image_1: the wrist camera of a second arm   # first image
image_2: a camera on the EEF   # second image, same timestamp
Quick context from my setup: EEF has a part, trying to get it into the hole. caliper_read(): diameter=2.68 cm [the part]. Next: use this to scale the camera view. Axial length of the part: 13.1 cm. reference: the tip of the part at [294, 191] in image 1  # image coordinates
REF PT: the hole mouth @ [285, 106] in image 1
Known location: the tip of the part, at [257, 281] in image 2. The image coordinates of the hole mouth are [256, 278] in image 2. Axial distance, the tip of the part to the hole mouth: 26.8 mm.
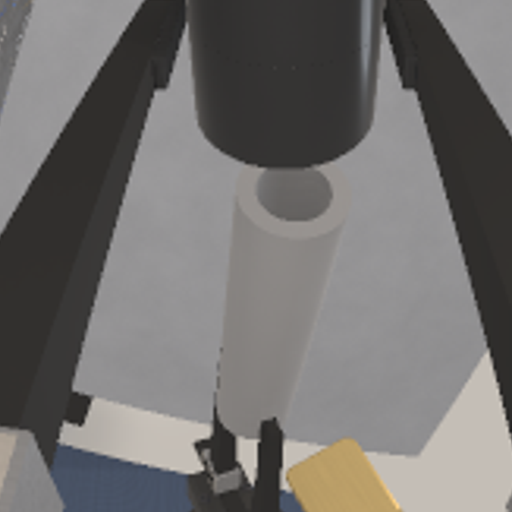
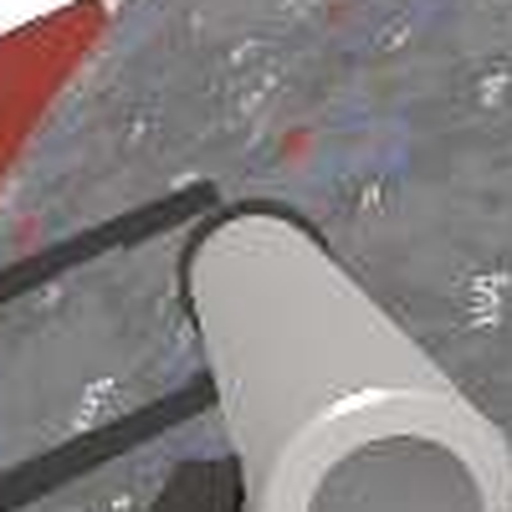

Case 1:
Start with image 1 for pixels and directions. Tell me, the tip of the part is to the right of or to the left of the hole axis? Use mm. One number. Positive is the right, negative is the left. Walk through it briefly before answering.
Tip at [294, 191], hole at [285, 106]
Gap along the axis ≈ 26.8 mm
Pushed straight in, it lands at [295, 101]
Its miss has a component of 10.1 px to the right
Scale that way ≈ 4.89 px/mm
Offset = 10.1 / 4.89 = 2.1 mm
Final answer: 2.1

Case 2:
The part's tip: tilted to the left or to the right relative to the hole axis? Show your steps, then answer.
Tip at [294, 191]
50 mm back along its center line: [273, 300]
If it were straight, that would be at [292, 312]
The difference has a component of 19.2 px to the left
At about 3.61 px/mm, that's 19.2 / 3.61 = 5.3 mm
Its tail end leans asin(5.3 / 50) = 6° that way, so its tip points to the right
Final answer: Right

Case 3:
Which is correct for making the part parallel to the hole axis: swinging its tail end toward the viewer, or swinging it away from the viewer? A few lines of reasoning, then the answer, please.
Tip at [294, 191]
50 mm back along its center line: [273, 300]
If it were straight, that would be at [292, 312]
The difference has a component of 10.8 px away from the viewer
At about 2.9 px/mm, that's 10.8 / 2.9 = 3.7 mm
Its tail end leans asin(3.7 / 50) = 4° that way, so its tip points toward the viewer
Final answer: Toward

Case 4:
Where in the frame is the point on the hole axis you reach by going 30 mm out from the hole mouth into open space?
[285, 205]

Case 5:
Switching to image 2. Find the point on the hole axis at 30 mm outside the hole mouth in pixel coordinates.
[254, 295]

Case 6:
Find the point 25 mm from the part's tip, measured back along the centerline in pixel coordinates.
[271, 305]

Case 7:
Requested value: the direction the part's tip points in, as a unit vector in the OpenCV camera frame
[-0.20, -0.32, 0.92]

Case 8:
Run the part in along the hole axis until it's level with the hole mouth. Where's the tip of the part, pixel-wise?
[258, 267]
